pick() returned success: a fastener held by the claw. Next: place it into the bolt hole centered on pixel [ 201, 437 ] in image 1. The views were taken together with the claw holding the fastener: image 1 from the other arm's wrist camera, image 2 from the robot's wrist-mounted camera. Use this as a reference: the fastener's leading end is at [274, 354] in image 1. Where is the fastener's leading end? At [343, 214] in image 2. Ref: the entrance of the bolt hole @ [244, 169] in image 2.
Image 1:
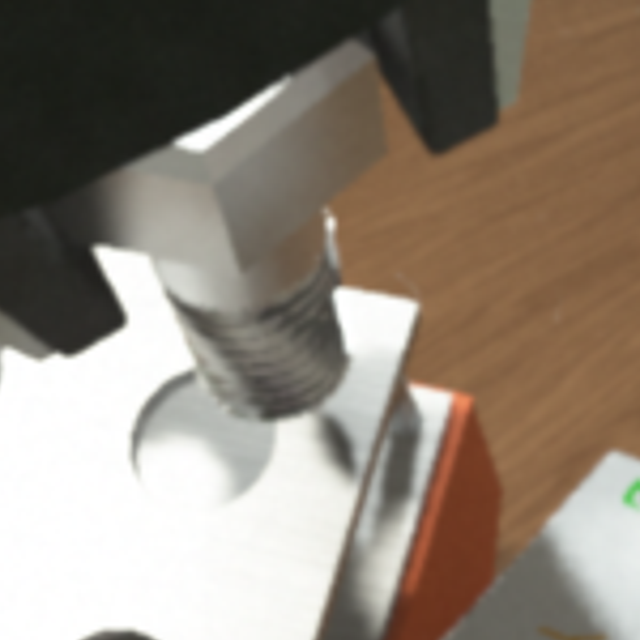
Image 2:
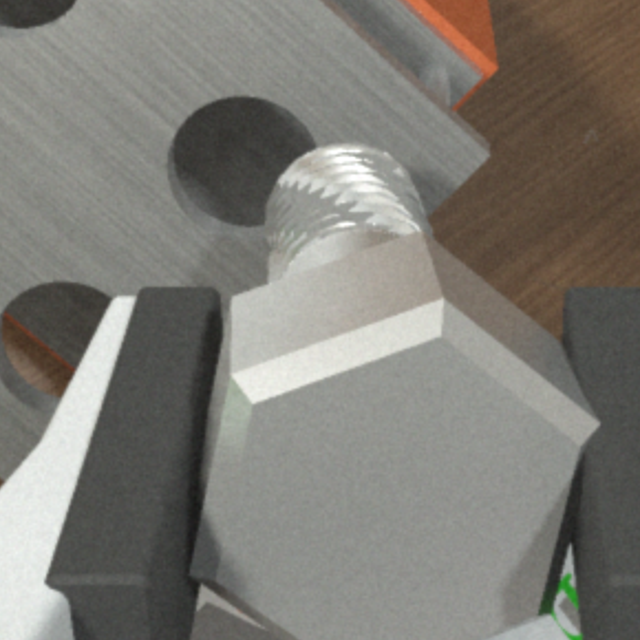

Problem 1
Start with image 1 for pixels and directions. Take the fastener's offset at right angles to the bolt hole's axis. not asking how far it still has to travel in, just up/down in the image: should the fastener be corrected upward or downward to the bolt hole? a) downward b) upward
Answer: a
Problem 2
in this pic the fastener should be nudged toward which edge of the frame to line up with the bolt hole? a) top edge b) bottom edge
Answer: b
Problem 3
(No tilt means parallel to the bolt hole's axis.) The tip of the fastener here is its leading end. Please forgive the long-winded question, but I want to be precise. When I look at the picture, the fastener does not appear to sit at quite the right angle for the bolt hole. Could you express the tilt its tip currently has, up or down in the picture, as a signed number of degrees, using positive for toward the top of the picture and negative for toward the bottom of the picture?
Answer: -4.7°
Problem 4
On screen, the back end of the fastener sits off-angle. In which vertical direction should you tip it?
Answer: Down
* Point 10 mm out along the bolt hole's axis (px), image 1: [177, 411]
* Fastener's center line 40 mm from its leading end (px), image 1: [218, 167]
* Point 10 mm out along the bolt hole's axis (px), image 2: [233, 199]
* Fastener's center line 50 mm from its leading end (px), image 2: [382, 423]
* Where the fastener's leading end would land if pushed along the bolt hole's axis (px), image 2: [349, 176]
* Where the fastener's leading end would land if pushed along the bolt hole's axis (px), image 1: [298, 391]
